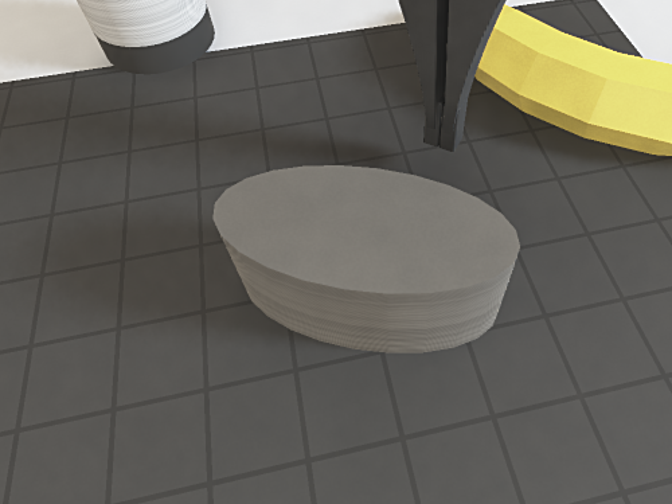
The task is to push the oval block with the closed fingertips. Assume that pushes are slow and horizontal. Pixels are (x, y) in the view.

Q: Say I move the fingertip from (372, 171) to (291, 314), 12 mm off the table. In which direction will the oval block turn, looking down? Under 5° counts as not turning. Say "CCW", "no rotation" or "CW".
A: CCW
